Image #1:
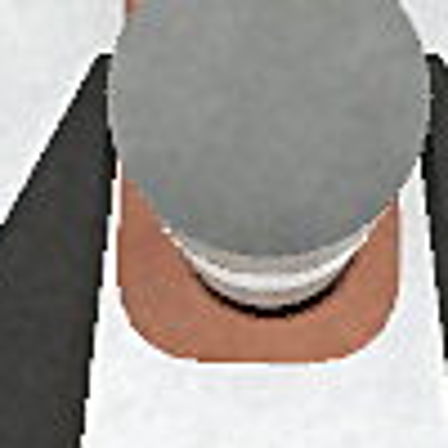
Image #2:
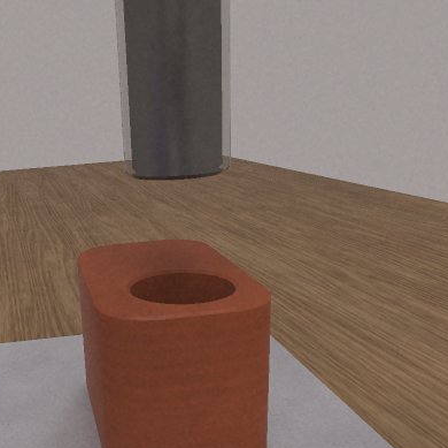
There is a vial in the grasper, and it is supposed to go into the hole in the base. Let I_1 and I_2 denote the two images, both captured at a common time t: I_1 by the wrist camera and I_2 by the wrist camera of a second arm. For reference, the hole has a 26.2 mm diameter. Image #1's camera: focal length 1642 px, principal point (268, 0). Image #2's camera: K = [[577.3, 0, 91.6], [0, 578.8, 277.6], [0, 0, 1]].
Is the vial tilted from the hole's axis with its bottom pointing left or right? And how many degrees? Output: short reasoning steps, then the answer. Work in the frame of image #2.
Bottom at (177, 173)
30 mm back along its center line: (172, 35)
If it were straight, that would be at (174, 35)
The difference has a component of 1.6 px left
At about 4.6 px/mm, that's 1.6 / 4.6 = 0.3 mm
Its rear end leans asin(0.3 / 30) = 1° that way, so its bottom points right
Answer: 1° right

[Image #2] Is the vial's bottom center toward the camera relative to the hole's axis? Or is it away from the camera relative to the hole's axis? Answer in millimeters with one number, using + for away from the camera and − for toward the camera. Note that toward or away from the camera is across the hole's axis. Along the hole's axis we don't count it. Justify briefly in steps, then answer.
Bottom at (177, 173), hole at (181, 285)
Gap along the axis ≈ 27.9 mm
Pushed straight in, it lands at (179, 285)
Its miss has a component of 0.5 px toward the camera
Scale that way ≈ 1.26 px/mm
Offset = 0.5 / 1.26 = 0.4 mm
Answer: -0.4
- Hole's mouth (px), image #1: (271, 228)
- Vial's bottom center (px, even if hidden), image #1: (268, 212)
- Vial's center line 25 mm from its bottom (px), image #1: (268, 192)
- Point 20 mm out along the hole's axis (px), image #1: (273, 215)
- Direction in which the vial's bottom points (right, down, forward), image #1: [0.00, 0.22, 0.98]
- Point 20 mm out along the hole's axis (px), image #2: (180, 205)
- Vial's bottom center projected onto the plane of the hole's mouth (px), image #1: (266, 229)
